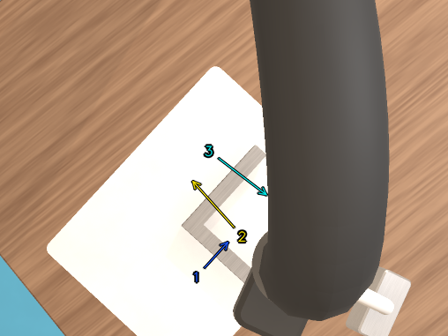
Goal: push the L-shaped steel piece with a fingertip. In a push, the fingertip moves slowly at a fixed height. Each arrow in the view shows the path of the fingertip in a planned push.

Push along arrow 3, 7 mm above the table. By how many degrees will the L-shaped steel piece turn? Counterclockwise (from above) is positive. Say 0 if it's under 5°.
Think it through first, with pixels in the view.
The push goes from [218, 158] to [266, 194].
In the view, it goes mostly right.
The center of mass is at [224, 217].
The push's line passes above the center of mass.
Pushing right, above the center of mass, turns it clockwise.
Answer: -37
